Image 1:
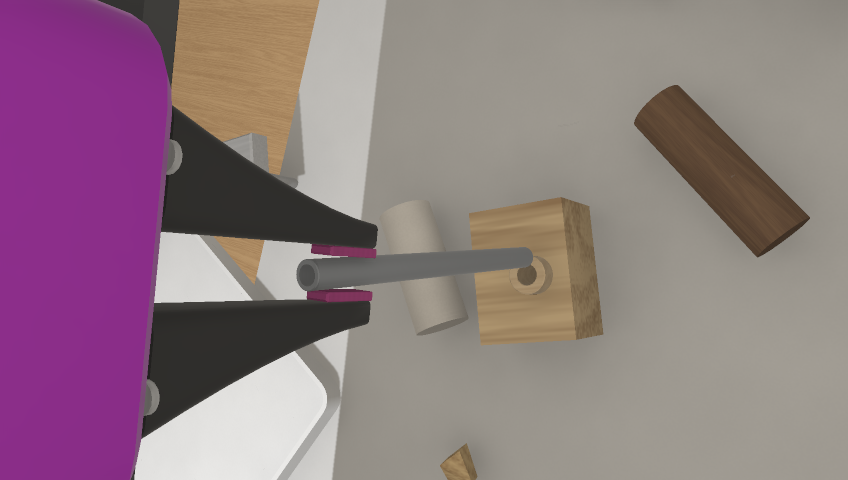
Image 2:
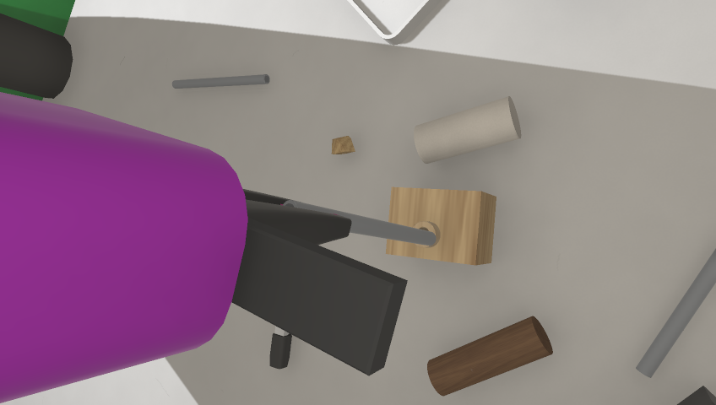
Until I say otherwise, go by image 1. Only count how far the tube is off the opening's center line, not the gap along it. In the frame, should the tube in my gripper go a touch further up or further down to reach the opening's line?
down
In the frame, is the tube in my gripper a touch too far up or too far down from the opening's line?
up
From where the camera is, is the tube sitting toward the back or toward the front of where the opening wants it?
front
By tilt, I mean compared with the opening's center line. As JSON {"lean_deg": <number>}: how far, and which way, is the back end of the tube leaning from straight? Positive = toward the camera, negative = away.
{"lean_deg": -3}
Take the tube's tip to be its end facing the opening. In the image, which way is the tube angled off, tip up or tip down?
Tip up
